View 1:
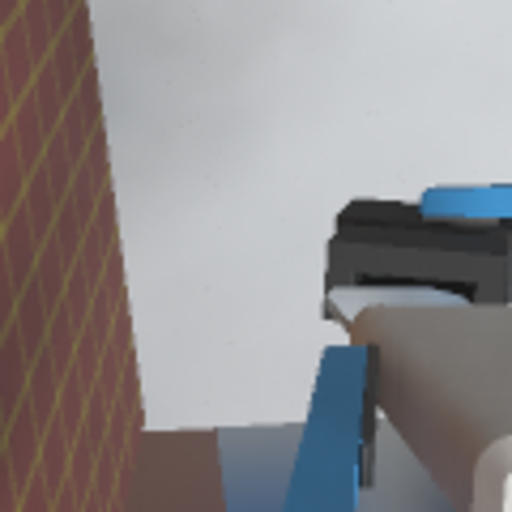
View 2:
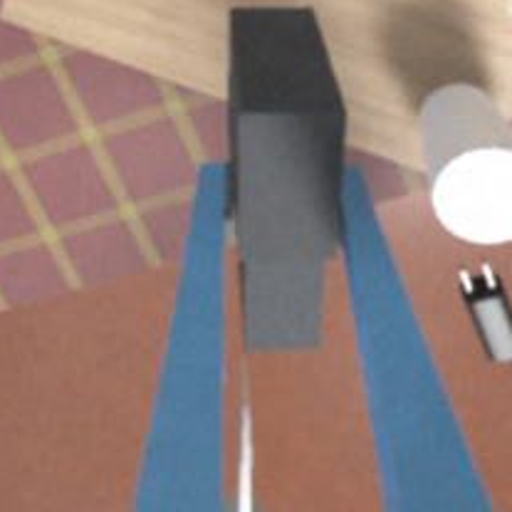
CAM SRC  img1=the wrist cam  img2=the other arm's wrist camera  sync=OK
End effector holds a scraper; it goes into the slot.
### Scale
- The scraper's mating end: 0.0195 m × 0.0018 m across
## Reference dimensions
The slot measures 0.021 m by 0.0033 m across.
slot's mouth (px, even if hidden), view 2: (273, 280)
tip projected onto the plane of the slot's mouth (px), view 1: (398, 257)
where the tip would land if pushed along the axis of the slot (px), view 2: (247, 269)

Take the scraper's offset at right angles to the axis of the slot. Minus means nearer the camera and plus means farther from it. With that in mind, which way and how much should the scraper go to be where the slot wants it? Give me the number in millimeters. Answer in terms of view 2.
-2.4 mm

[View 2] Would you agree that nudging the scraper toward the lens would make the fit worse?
No
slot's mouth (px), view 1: (413, 288)

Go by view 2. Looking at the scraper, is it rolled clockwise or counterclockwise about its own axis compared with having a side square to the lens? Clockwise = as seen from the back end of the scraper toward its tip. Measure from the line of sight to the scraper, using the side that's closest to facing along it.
clockwise
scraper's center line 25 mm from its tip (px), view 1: (419, 325)
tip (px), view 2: (245, 381)

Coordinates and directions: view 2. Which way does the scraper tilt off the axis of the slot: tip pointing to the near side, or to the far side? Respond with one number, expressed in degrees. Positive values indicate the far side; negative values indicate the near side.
17

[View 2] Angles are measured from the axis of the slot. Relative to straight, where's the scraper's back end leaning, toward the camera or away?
It's leaning toward the camera.
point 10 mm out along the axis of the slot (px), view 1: (409, 299)
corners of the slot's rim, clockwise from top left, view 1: (354, 273), (475, 284), (474, 303), (353, 292)
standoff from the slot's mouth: 31.2 mm
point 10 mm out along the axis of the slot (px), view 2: (271, 318)
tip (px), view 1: (381, 291)
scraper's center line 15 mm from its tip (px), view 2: (243, 447)

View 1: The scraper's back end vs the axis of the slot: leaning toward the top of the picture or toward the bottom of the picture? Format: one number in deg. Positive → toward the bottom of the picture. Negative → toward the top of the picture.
0
